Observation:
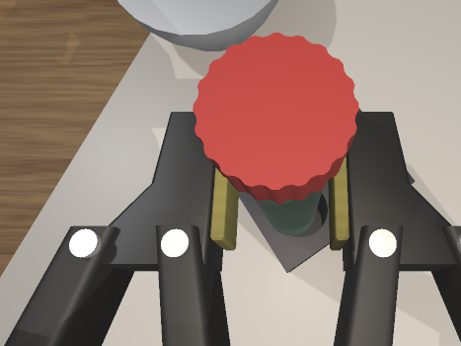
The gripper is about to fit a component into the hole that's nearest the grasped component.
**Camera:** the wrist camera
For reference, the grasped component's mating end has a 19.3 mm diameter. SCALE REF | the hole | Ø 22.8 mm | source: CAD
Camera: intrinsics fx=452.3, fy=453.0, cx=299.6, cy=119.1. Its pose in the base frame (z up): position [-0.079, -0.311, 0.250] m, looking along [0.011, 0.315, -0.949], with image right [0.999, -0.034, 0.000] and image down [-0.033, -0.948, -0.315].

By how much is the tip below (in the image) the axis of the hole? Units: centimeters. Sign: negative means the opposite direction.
0.16
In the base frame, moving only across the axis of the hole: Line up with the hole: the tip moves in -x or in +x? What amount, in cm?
+x, 0.36 cm
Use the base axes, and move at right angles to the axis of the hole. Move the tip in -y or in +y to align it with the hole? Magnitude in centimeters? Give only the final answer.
+y, 0.15 cm
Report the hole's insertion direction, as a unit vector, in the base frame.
[0.00, 0.00, -1.00]
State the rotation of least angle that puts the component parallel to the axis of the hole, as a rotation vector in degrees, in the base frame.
[0, 0, 0]
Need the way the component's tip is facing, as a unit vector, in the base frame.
[0.00, 0.00, -1.00]
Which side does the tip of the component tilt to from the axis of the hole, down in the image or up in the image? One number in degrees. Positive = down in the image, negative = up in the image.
0
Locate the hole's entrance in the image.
(300, 209)
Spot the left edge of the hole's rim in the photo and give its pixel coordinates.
(273, 209)
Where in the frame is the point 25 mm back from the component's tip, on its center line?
(290, 202)
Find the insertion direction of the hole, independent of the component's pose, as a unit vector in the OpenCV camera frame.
[0.00, 0.32, 0.95]
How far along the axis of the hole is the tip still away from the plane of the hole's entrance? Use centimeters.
Unclear when looking along the axis: about 0.00 to 1.50 cm. A side view would settle it.
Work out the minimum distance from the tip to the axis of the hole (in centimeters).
0.39 cm
